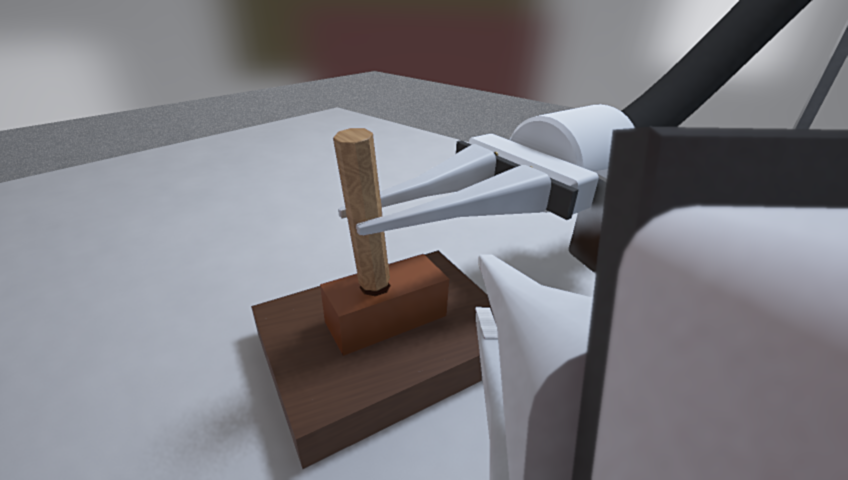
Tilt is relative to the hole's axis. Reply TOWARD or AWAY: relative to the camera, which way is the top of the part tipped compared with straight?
TOWARD
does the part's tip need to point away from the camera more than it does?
no
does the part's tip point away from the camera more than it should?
yes
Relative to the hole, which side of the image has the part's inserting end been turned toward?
Right
